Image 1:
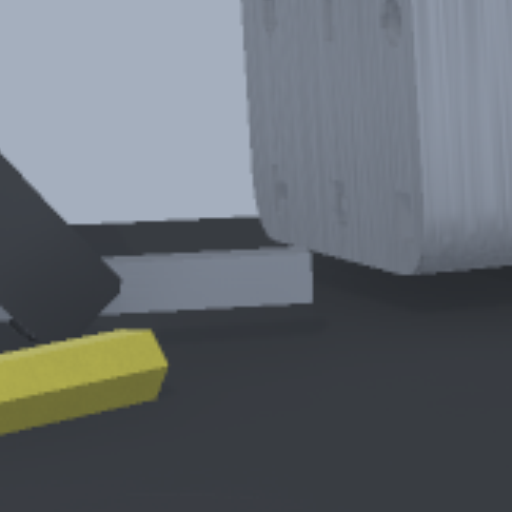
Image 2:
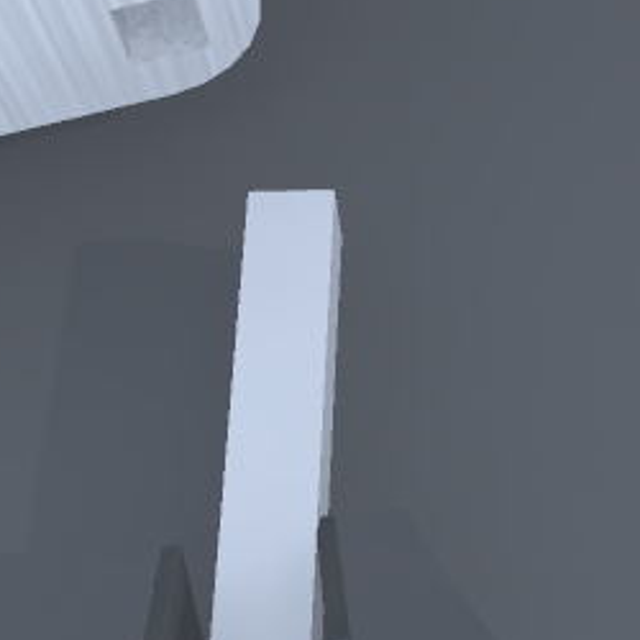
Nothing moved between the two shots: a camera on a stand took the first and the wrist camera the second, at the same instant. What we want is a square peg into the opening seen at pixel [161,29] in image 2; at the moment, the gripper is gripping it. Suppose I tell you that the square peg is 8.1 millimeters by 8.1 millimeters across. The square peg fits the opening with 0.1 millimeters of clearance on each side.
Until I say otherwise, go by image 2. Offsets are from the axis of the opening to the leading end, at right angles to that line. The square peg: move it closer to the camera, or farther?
Closer
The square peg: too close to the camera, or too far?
Too far
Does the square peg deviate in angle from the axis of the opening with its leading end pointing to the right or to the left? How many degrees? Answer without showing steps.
13° right
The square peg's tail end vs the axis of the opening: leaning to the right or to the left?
left
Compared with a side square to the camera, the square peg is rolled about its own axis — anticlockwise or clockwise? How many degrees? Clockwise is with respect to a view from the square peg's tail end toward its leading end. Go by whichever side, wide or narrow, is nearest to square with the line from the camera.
9° anticlockwise
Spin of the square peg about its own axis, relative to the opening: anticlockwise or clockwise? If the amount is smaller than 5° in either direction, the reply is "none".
none
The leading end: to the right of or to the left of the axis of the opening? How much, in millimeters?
10 mm right
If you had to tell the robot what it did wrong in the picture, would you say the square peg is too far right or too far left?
I'd say it's too far right.
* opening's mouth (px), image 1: [404, 217]
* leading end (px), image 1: [310, 274]
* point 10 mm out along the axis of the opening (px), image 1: [346, 222]
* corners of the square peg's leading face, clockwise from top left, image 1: [306, 246], [311, 252], [313, 302], [309, 295]
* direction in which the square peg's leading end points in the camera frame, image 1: [0.99, -0.06, 0.13]
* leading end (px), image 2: [296, 212]
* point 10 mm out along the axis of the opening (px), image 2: [174, 110]
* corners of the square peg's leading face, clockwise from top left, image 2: [248, 189], [334, 187], [341, 234], [260, 235]
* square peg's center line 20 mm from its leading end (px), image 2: [283, 401]
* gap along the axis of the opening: 20 mm
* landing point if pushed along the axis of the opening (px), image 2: [265, 52]
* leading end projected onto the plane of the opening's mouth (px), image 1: [425, 263]
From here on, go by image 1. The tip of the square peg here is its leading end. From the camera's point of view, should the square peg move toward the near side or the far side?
Toward the far side.
